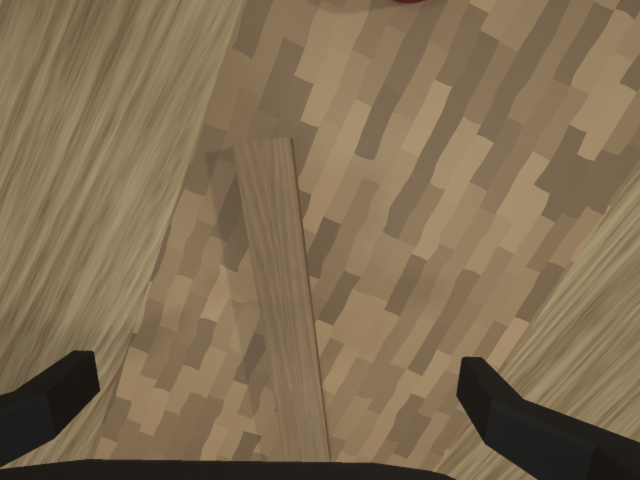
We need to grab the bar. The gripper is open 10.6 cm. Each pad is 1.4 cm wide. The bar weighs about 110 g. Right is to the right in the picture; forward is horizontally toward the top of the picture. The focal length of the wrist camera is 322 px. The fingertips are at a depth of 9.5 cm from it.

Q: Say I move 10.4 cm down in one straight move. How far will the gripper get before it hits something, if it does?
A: All the way

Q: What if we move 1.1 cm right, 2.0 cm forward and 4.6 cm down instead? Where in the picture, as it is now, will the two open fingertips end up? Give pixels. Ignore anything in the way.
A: (189, 259) and (444, 264)

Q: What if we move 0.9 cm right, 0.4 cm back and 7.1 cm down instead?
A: (209, 289) and (416, 293)

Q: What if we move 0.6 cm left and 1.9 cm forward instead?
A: (65, 312) and (446, 319)

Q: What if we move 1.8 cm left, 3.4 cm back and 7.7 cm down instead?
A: (167, 335) and (360, 338)

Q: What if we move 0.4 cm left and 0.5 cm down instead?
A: (93, 361) and (438, 367)

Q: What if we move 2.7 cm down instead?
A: (144, 325) and (428, 330)
